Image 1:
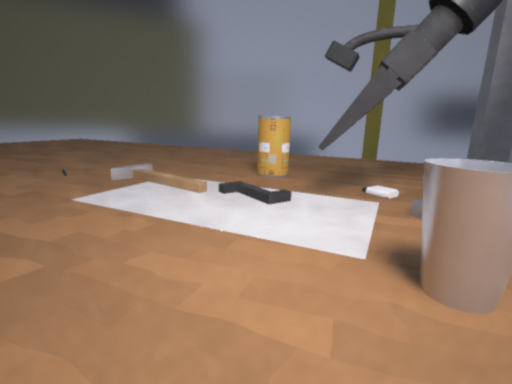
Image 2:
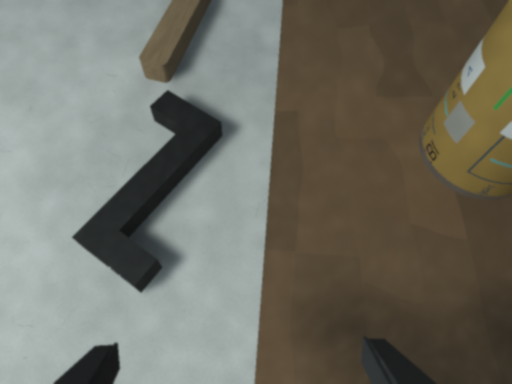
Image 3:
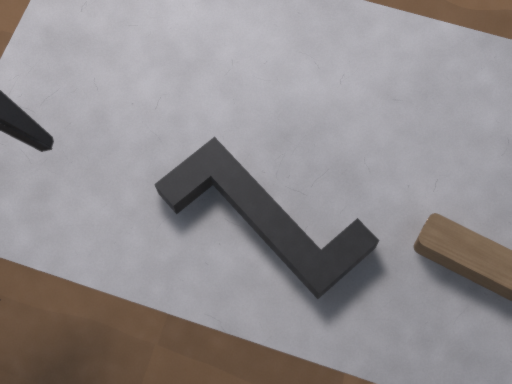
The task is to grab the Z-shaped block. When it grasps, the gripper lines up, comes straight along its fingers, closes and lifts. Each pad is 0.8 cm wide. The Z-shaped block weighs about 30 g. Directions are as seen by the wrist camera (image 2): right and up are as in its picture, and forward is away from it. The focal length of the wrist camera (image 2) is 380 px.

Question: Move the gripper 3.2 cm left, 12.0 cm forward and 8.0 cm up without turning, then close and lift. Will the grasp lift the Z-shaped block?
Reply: Yes.
